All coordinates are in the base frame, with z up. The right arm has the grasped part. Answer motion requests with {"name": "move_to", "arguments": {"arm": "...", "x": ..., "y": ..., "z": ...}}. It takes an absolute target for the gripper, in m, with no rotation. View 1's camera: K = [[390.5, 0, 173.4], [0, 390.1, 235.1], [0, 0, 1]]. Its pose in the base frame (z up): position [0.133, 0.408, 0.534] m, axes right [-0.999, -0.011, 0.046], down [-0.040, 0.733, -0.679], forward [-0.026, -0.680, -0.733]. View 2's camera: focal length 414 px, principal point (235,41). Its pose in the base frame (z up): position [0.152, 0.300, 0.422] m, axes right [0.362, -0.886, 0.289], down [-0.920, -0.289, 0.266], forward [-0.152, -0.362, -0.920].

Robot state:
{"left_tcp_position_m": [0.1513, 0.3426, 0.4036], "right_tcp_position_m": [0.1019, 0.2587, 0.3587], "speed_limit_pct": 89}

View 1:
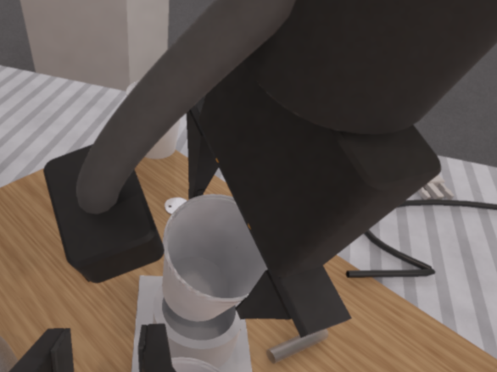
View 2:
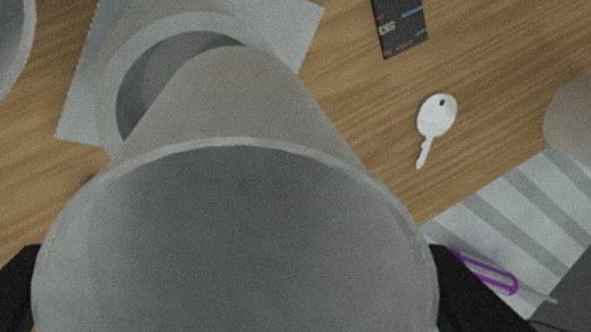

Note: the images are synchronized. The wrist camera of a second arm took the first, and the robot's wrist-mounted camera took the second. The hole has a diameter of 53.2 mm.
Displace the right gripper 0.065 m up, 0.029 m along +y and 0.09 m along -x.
{"name": "move_to", "arguments": {"arm": "right", "x": 0.0119, "y": 0.2877, "z": 0.4237}}
